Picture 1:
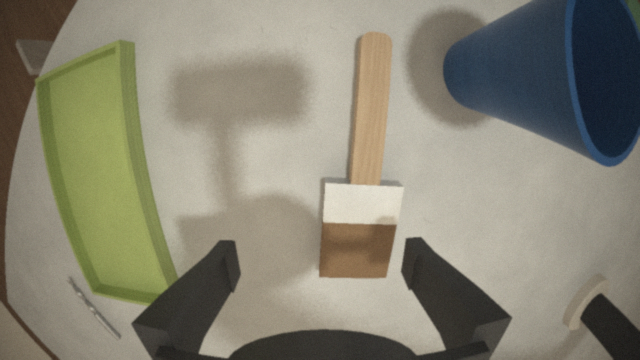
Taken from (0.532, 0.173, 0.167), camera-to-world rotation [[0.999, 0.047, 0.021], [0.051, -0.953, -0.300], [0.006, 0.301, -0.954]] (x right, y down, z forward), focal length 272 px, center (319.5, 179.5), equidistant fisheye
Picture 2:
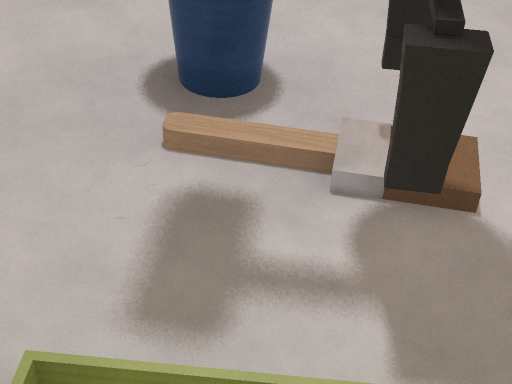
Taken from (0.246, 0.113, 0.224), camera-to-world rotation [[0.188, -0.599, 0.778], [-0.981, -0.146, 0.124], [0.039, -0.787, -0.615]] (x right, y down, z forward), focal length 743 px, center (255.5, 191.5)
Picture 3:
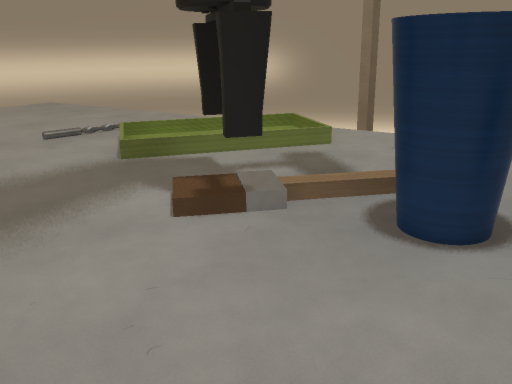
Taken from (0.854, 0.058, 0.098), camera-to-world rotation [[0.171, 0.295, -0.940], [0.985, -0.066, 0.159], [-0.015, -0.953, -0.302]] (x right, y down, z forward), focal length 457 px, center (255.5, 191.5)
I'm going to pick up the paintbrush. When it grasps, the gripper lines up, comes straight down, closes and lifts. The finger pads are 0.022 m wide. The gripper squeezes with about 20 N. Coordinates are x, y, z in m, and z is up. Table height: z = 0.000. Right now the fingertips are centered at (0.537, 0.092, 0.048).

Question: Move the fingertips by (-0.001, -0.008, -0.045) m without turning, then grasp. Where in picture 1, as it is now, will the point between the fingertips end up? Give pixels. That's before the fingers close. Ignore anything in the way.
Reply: (318, 231)

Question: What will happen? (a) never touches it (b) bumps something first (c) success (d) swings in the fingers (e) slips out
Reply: b

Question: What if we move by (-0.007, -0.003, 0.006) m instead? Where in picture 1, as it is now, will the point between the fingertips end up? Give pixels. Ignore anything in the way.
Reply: (307, 269)

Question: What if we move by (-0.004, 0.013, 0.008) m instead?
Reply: (314, 245)

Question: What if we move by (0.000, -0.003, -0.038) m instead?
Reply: (320, 229)

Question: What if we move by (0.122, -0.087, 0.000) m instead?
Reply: (468, 342)

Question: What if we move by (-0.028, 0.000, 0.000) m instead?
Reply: (268, 256)

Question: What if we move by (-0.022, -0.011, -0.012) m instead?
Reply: (281, 261)
